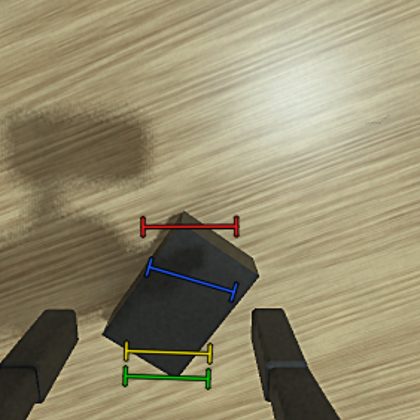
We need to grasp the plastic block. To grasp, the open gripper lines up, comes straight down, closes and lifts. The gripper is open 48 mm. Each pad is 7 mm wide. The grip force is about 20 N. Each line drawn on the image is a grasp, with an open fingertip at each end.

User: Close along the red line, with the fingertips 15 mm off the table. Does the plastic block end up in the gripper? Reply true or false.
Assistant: false
